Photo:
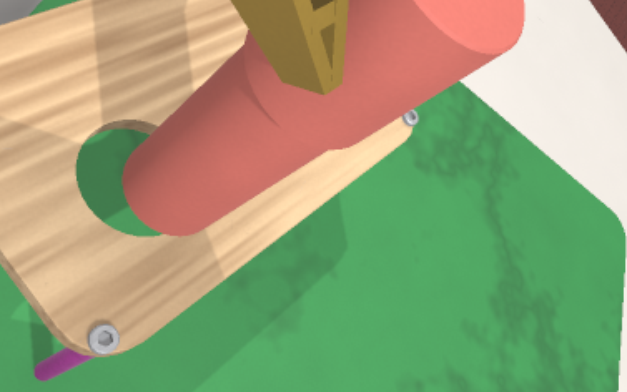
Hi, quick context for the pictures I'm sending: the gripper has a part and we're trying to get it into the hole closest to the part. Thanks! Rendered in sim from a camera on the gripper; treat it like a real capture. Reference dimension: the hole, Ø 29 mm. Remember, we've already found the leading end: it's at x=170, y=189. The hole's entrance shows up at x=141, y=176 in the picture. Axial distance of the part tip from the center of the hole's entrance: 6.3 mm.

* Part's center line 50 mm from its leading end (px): x=289, y=96
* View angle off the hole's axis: 29°
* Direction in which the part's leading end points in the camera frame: [-0.62, 0.33, 0.71]
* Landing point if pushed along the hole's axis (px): x=159, y=198
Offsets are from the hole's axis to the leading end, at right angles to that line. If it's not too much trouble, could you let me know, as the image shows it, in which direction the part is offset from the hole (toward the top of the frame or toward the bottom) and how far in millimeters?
Toward the bottom of the frame, 4.1 mm
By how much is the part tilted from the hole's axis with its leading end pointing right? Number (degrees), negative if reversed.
-1
